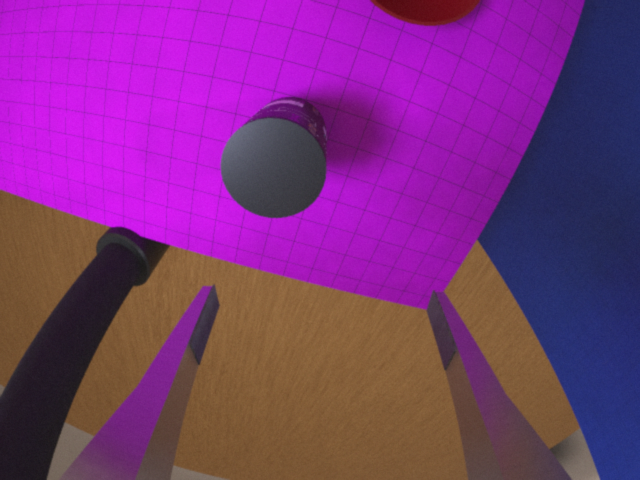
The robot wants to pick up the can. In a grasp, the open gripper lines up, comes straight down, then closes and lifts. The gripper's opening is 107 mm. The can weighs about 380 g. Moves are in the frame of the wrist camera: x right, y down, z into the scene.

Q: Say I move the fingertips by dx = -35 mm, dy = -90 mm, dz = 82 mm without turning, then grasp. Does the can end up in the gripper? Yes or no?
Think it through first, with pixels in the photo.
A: Open fingertips: (210, 161) and (347, 161)
Their height above the table: 84 mm
Way in: clear.
The fingers overlap it by 26 mm from their tips.
Width at the pads: 73 mm
Once gripped, the pads press on it head-on.
Weight: about 380 g
Center of mass: (282, 148), 1 mm horizontally from the middle of where it's gripped
The pads can hold that.
Answer: Yes

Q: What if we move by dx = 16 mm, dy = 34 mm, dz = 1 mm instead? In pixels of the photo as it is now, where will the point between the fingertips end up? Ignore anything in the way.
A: (354, 363)

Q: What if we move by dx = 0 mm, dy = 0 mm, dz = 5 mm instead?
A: (323, 298)
